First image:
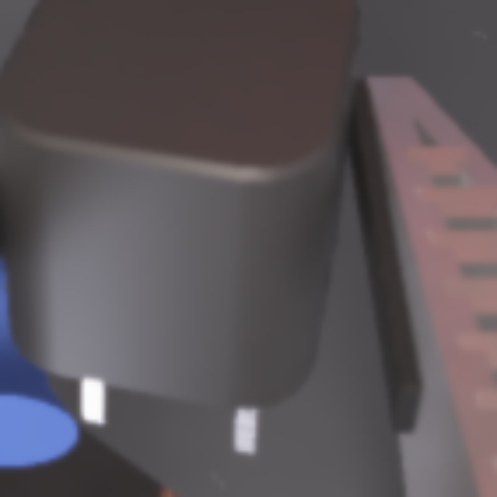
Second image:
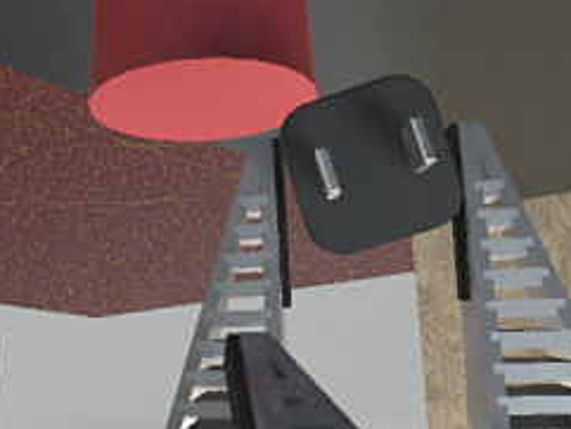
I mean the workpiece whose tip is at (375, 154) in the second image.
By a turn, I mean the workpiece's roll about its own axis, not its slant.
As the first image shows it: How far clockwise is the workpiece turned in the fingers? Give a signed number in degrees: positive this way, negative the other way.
14
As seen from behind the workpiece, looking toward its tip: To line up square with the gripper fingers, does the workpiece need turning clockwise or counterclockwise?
counterclockwise
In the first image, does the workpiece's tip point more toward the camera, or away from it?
away
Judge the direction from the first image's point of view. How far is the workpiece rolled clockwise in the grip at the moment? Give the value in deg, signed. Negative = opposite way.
14
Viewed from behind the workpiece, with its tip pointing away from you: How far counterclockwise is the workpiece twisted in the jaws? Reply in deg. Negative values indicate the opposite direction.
-14
